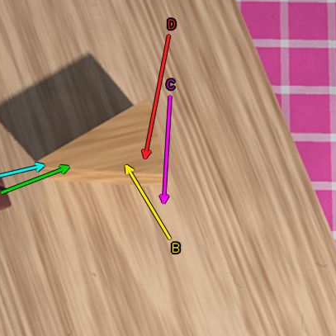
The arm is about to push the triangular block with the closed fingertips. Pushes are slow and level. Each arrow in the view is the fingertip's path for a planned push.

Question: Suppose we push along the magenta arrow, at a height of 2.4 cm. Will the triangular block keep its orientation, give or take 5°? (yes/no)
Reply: no
